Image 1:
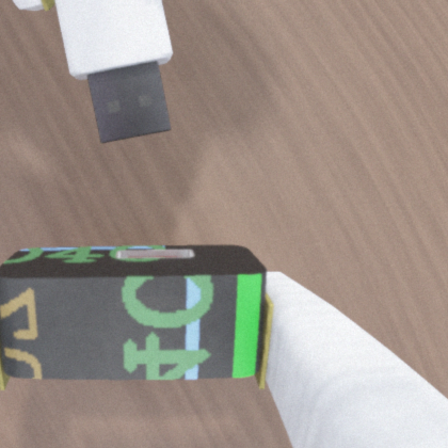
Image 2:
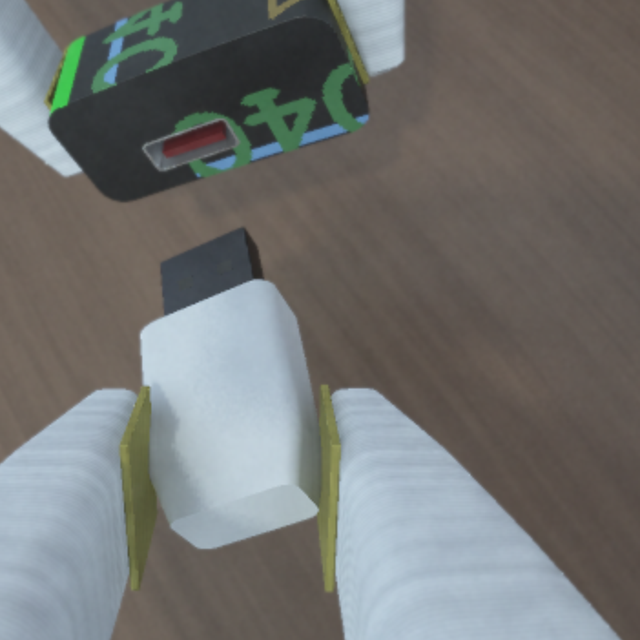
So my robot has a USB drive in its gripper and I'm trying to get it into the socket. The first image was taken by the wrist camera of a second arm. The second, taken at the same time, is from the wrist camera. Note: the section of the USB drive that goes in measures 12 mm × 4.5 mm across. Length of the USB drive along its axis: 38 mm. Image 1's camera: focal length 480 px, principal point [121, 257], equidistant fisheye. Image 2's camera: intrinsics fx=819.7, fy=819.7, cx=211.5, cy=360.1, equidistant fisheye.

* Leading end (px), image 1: [136, 136]
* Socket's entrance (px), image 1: [154, 253]
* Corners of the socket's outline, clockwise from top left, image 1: [119, 251], [190, 250], [192, 256], [117, 257]
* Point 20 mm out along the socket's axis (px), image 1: [152, 136]
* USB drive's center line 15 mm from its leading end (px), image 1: [119, 51]
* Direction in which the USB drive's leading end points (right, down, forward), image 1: [0.19, 0.95, 0.26]
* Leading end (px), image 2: [208, 254]
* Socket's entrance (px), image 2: [190, 145]
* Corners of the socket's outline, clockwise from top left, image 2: [143, 146], [223, 118], [238, 143], [160, 169]
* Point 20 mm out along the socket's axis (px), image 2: [182, 250]
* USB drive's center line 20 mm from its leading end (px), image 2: [225, 378]
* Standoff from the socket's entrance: 20 mm
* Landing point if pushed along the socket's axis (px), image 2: [214, 148]
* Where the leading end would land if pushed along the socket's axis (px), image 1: [138, 251]
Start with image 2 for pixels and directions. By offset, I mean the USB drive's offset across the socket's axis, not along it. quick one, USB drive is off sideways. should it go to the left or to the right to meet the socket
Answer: to the left
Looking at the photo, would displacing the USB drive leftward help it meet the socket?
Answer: Yes
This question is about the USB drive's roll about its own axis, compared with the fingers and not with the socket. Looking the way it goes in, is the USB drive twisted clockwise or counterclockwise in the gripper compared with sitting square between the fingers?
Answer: It's twisted counterclockwise in the gripper.
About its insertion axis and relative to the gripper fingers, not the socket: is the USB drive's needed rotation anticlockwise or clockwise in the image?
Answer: clockwise
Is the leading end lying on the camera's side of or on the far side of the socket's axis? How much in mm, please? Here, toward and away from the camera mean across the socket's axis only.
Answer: 0 mm
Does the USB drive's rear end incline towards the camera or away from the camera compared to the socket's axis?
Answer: Towards
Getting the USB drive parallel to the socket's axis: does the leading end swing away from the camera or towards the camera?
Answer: Towards
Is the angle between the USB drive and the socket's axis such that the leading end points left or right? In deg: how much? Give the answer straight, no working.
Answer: 7 deg left
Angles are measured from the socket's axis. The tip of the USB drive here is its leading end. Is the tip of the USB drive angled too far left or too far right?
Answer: Too far left
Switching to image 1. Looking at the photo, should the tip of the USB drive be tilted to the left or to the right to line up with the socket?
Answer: To the left.
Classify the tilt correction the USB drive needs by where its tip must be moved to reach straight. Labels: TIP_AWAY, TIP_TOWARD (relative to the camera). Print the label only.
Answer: TIP_TOWARD
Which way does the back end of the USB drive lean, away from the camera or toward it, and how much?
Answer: Toward the camera, 2 degrees.
